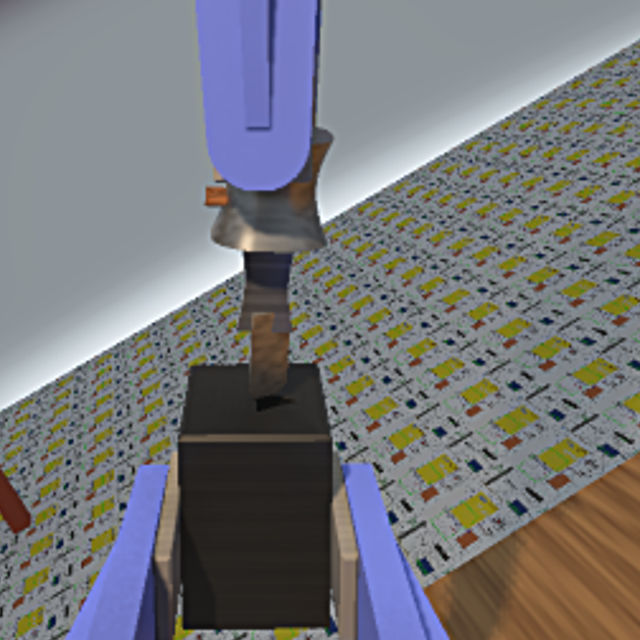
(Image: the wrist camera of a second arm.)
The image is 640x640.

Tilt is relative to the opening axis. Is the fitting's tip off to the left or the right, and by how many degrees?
The left, 3°

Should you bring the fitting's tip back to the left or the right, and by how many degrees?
The right, 3°

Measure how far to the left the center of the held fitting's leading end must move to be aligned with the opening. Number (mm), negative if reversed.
-1

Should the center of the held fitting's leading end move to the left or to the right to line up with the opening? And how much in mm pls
right, 1 mm

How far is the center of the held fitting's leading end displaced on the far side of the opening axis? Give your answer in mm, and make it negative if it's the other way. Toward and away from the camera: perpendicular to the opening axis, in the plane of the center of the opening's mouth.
0

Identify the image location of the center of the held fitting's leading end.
(260, 392)

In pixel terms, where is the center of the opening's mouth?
(270, 400)

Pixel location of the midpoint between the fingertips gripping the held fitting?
(268, 169)

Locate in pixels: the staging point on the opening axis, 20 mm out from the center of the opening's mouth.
(269, 274)

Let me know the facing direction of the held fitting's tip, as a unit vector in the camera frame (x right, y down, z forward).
[-0.04, 0.97, 0.25]

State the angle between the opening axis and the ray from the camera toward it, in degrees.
66 degrees

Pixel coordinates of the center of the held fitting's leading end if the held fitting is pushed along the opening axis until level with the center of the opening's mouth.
(260, 400)

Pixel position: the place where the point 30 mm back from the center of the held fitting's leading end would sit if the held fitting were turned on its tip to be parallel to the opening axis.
(259, 199)

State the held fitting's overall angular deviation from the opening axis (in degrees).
3 degrees
